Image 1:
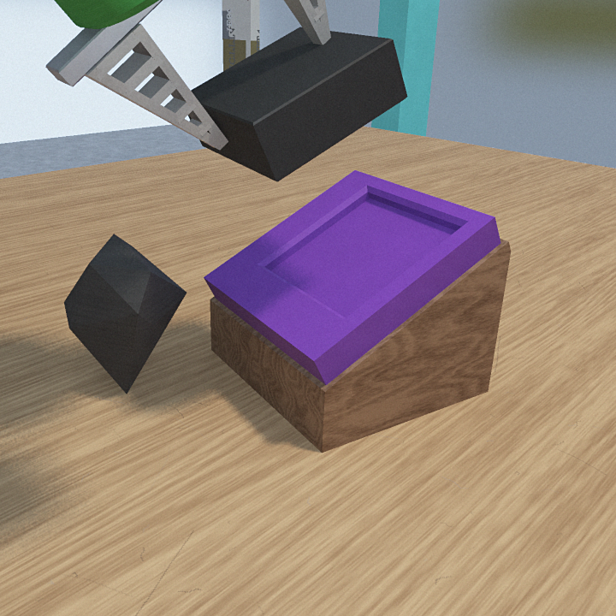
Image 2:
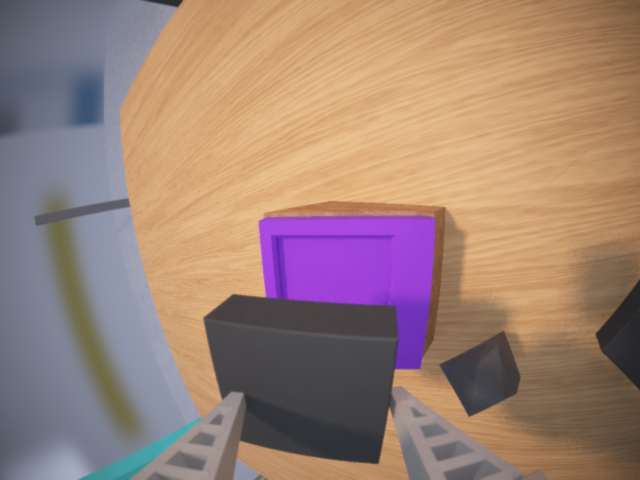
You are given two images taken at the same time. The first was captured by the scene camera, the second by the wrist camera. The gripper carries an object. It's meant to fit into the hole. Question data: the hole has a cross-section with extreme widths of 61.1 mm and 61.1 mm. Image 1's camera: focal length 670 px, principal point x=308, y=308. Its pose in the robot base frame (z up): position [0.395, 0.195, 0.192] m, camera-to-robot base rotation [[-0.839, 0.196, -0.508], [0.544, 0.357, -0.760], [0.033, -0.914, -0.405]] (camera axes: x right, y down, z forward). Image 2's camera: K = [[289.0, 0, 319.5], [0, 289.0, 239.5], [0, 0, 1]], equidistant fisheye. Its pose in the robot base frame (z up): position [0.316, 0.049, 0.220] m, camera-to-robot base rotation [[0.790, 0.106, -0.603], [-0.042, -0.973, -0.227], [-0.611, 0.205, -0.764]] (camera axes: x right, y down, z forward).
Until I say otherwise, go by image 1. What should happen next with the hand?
Move the object 3.6 mm to the right and 6.7 mm toward the viewer. Then slide it straight in.
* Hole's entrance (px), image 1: x=356, y=244
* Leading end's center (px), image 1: x=299, y=124
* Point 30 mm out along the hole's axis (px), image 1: x=333, y=183
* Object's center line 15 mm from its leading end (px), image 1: x=286, y=86
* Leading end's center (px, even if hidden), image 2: x=312, y=368
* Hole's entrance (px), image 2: x=333, y=293
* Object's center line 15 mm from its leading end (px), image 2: x=302, y=393
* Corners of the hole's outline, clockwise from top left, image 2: x=274, y=238, x=391, y=238, x=387, y=343, x=284, y=337
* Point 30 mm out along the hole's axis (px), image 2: x=322, y=320
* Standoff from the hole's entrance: 54.6 mm
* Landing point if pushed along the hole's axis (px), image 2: x=333, y=306
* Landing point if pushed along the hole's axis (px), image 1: x=345, y=239
